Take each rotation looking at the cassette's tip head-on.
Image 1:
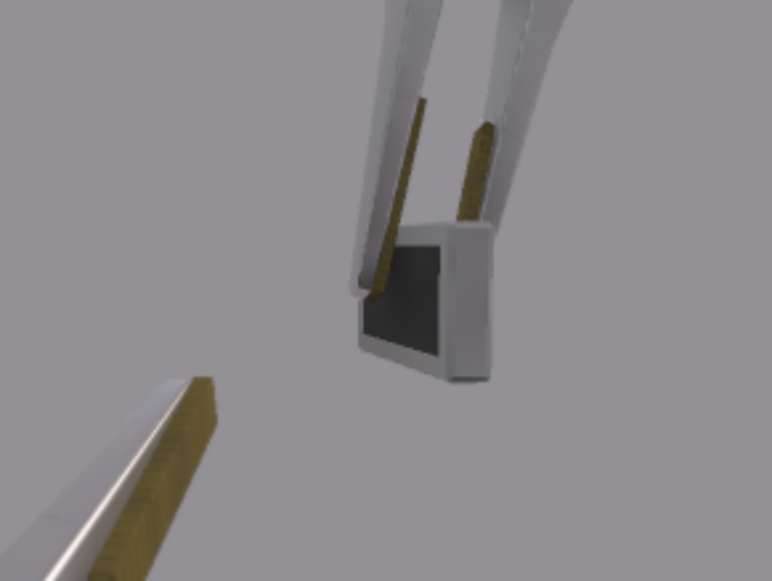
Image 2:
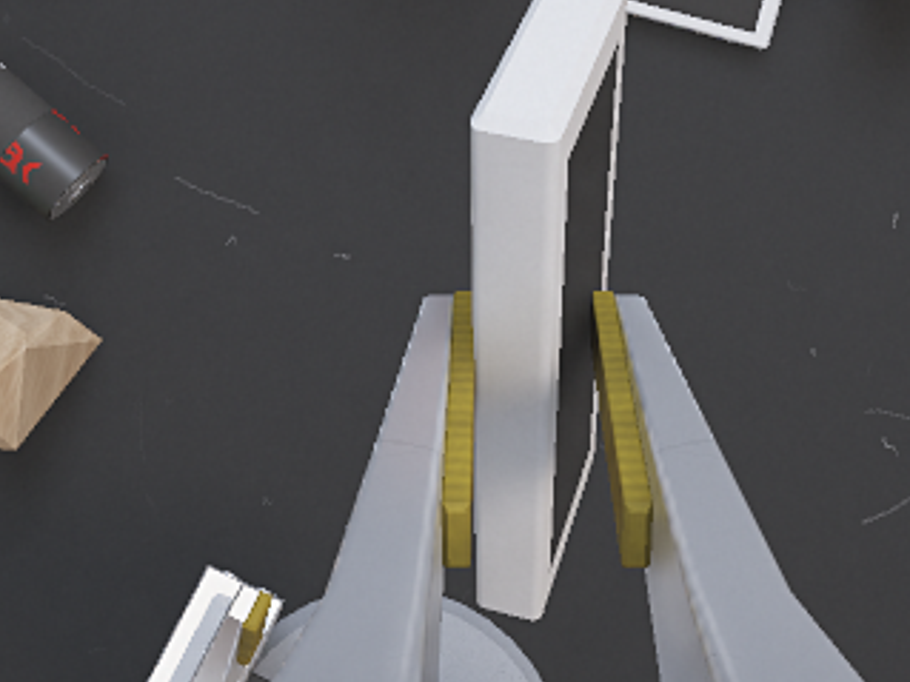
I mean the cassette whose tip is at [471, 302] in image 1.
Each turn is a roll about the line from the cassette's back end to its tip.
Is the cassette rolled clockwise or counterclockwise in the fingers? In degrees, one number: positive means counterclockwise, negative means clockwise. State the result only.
17
